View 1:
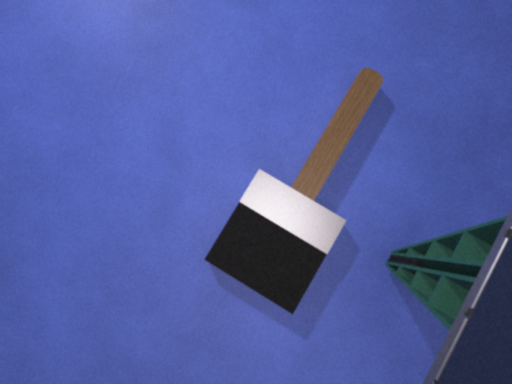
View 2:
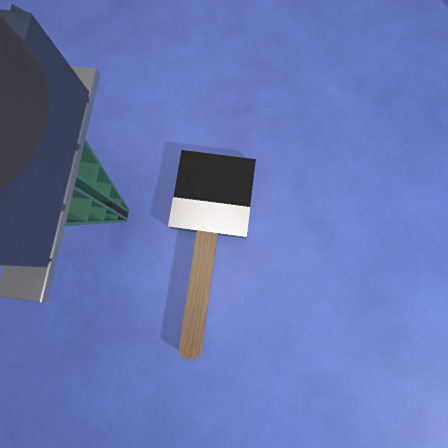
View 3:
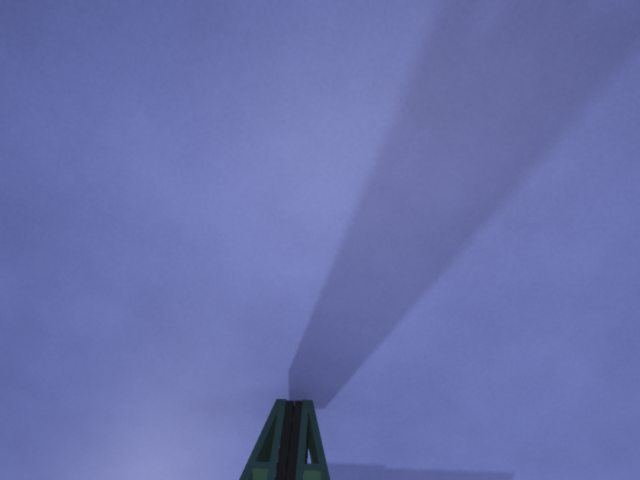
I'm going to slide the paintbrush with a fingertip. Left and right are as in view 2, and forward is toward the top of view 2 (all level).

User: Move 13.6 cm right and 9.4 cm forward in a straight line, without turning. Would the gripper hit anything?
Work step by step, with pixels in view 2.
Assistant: Path of the gripper's tip: [119, 214] to [269, 117]
Height above the table: 0.4 cm to 0.4 cm
After 5.4 cm, a finger hits the paintbrush at [175, 185].
Answer: Yes
